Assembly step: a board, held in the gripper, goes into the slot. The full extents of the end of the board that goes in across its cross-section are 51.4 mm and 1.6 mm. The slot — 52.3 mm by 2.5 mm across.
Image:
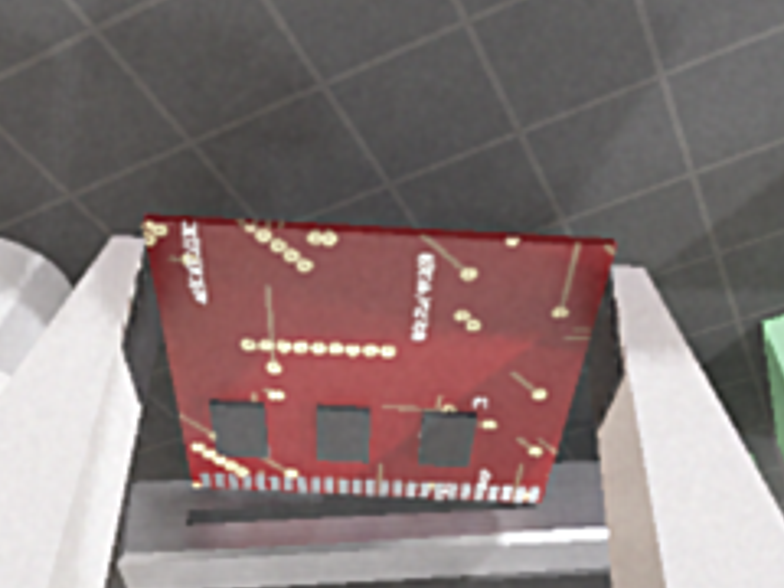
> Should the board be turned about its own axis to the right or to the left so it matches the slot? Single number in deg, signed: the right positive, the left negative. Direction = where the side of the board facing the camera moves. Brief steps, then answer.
Across its leading end, its midline runs from (198, 483) to (536, 498)
Matched to the slot, that would run from (196, 498) to (534, 482)
So it's rolled about 6° to the left
So: +6
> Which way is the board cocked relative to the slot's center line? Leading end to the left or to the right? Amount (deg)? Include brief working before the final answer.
Leading end at (368, 490)
50 mm back along its center line: (380, 247)
If it were straight, that would be at (381, 264)
The difference has a component of 2.7 px to the left
At about 9.1 px/mm, that's 2.7 / 9.1 = 0.3 mm
Its tail end leans asin(0.3 / 50) = 0° that way
So: 0°
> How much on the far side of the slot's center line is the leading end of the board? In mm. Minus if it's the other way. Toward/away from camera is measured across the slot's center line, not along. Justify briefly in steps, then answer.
Leading end at (368, 490), slot at (364, 508)
Gap along the axis ≈ 3.0 mm
Pushed straight in, it lands at (367, 500)
Its miss has a component of 8.5 px further from the camera
Scale that way ≈ 6.02 px/mm
Offset = 8.5 / 6.02 = 1.4 mm
So: +1.4
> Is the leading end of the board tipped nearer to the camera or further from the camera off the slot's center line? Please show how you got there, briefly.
If it were straight, the board would be seen about 29° from end-on
It's seen about 32° from end-on
Its tail end leans 32 - 29 = 3° further from the camera, so its leading end points nearer to the camera
So: nearer
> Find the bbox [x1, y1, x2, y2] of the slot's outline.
[186, 493, 536, 525]
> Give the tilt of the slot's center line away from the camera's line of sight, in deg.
28
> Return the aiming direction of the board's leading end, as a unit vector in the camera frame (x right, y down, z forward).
[-0.05, 0.69, 0.72]
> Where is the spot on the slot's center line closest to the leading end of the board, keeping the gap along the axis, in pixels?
(364, 499)
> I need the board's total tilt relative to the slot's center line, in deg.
3
